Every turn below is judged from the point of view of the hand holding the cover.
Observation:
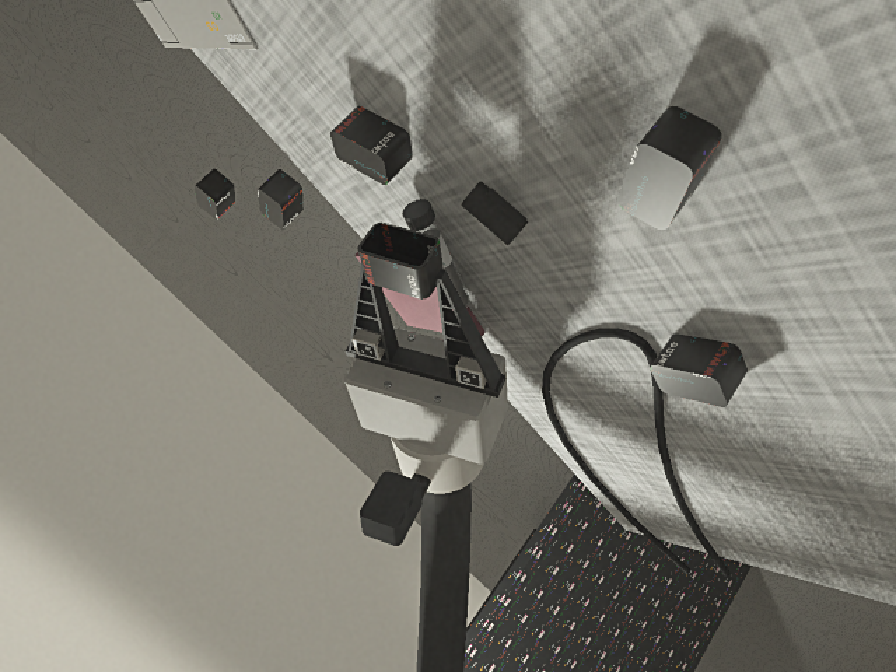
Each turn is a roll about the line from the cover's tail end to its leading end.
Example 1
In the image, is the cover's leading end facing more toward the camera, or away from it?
toward
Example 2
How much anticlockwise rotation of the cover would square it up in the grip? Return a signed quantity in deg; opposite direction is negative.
-4
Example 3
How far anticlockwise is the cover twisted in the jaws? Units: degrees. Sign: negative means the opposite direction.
4
